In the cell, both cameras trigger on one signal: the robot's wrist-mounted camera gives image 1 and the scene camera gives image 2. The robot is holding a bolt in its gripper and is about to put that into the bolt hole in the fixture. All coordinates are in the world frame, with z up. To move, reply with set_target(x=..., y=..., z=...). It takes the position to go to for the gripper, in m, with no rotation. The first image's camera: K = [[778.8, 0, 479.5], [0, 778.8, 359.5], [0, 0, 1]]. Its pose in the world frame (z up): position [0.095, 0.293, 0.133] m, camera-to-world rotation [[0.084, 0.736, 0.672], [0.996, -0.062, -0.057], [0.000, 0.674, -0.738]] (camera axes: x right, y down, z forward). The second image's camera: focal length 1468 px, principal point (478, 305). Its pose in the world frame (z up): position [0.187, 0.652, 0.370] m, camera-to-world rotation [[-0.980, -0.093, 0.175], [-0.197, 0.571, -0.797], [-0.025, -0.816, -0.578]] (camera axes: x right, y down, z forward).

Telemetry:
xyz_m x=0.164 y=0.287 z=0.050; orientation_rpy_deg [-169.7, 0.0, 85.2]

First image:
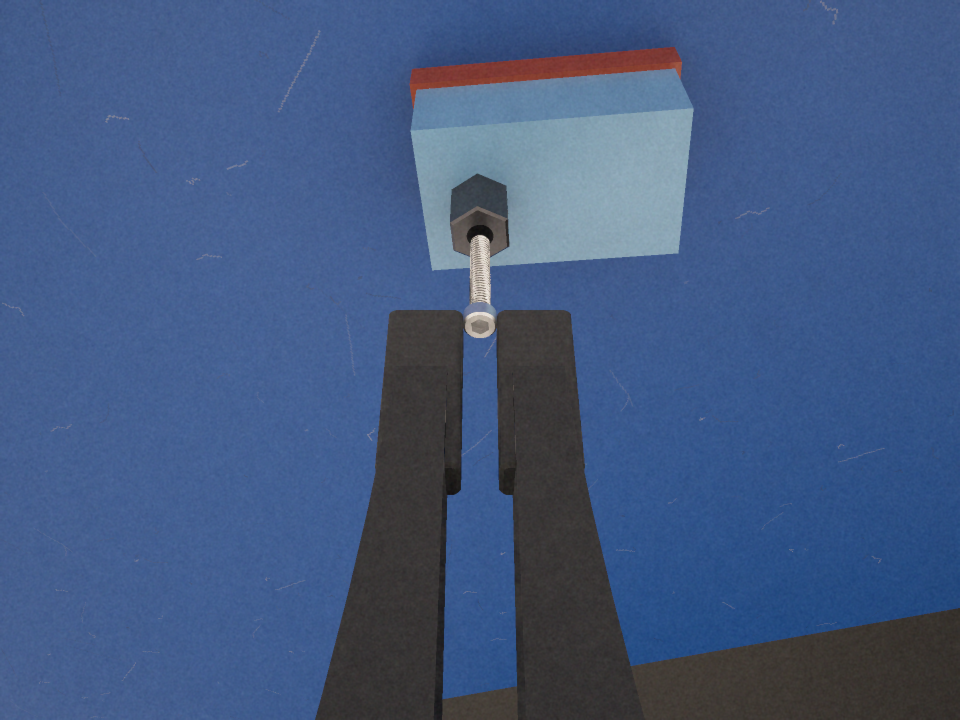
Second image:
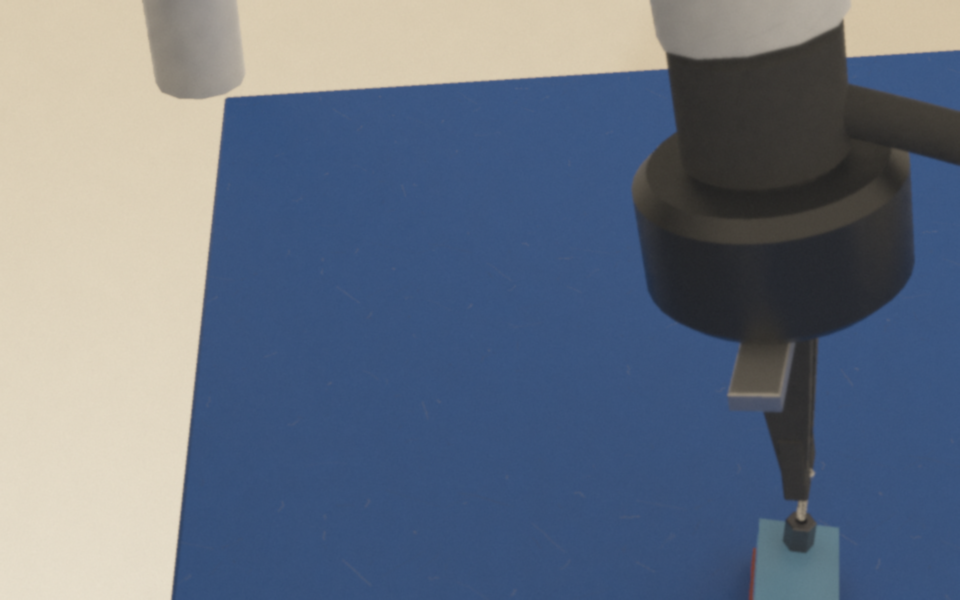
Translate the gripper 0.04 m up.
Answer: set_target(x=0.164, y=0.287, z=0.090)

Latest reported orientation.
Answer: [-169.7, 0.0, 85.2]
